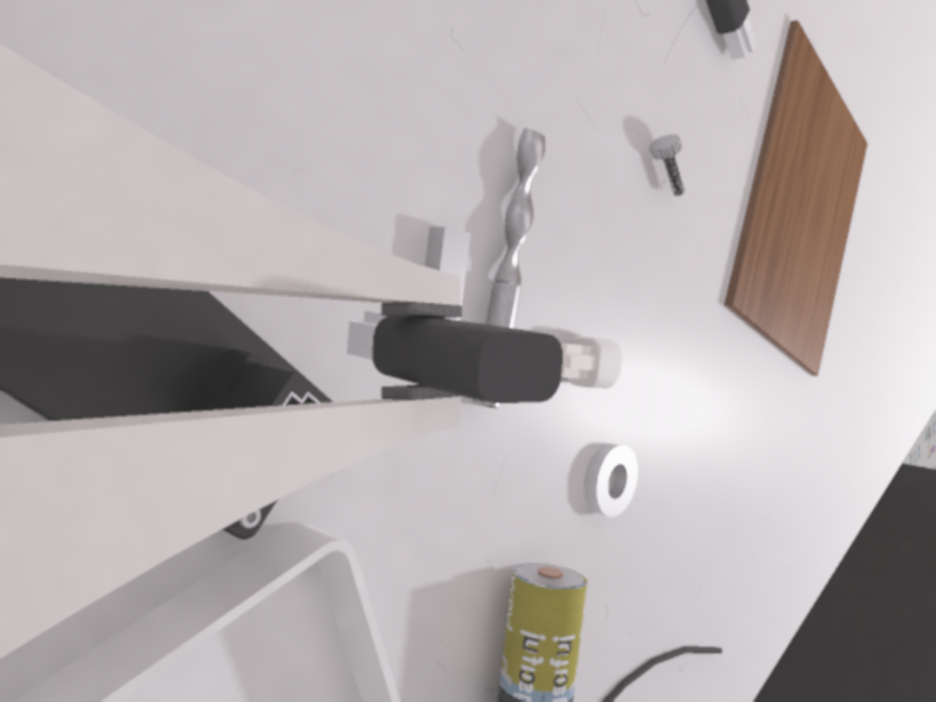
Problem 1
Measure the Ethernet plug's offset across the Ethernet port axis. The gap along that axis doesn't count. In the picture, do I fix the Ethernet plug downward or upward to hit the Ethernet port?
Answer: Fix it downward in the picture.
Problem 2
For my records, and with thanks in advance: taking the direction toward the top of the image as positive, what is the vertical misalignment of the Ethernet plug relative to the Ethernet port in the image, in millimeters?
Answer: +21 mm
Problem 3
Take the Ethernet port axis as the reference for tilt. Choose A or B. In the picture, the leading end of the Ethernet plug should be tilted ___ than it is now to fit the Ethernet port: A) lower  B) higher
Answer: A
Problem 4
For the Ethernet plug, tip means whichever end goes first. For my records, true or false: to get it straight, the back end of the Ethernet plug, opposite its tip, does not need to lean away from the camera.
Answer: False
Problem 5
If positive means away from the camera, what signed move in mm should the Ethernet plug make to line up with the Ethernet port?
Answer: -4 mm
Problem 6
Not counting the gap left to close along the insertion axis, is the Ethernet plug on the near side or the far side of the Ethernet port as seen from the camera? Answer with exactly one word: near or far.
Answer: far
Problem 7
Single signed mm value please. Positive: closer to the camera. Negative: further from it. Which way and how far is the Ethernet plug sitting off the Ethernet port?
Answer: -4
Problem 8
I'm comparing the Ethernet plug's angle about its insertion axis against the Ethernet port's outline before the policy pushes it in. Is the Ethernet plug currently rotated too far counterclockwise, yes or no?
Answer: Yes.
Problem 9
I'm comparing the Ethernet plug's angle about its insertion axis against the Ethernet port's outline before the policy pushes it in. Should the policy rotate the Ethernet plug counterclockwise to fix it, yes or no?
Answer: No.
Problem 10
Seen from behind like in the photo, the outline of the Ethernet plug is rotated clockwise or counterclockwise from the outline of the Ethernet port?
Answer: counterclockwise
